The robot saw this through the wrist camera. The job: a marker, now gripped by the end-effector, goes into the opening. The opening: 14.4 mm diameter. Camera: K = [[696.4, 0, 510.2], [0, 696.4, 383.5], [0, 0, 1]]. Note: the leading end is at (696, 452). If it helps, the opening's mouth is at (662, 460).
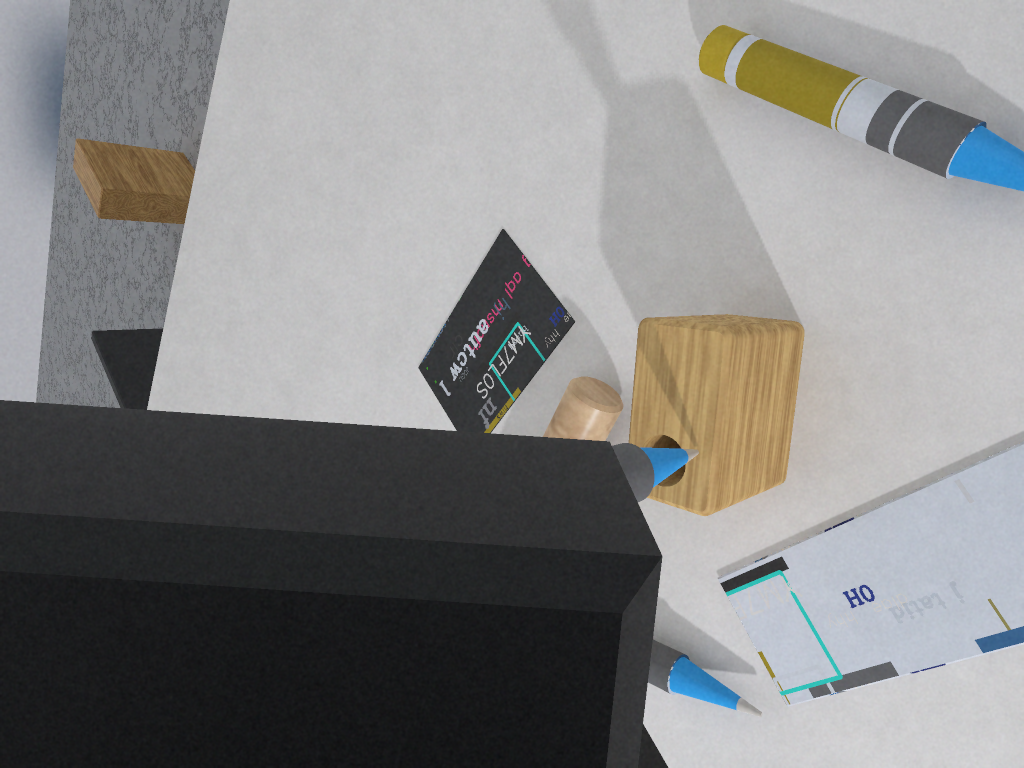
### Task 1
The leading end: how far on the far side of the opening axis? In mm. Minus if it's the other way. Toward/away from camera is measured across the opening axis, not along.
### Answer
-11.7
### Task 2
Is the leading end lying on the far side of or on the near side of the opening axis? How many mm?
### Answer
11.7 mm to the near side
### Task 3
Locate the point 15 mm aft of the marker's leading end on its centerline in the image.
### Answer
(664, 461)
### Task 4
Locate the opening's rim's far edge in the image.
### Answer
(642, 466)
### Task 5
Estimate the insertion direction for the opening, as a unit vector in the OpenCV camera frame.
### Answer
[0.71, -0.09, 0.70]
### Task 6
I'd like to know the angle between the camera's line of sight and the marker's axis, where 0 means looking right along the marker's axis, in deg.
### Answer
32.5
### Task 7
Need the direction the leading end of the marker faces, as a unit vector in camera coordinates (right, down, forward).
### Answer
[0.71, -0.09, 0.70]
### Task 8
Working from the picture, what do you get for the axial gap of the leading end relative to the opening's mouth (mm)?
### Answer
1.1
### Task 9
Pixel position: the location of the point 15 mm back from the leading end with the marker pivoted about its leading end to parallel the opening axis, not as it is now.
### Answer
(664, 461)
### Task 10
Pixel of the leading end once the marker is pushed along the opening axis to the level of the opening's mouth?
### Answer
(698, 451)
